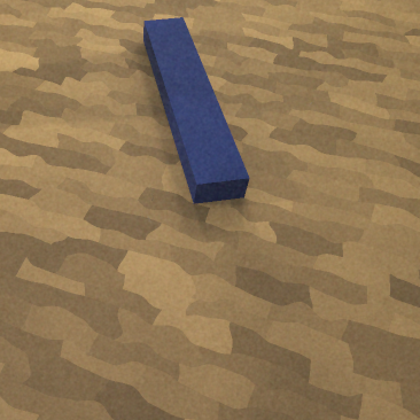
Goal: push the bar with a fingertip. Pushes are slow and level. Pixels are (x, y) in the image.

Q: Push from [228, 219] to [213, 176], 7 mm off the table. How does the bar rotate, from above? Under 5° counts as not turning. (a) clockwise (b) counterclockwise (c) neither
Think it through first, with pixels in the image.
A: In the image, it goes mostly up.
The center of mass is at [187, 97]. Projected to the push's height, it's at [187, 102].
The push's line passes through the center of mass.
Pushing up, through the center of mass, slides it with almost no turn.
Answer: c
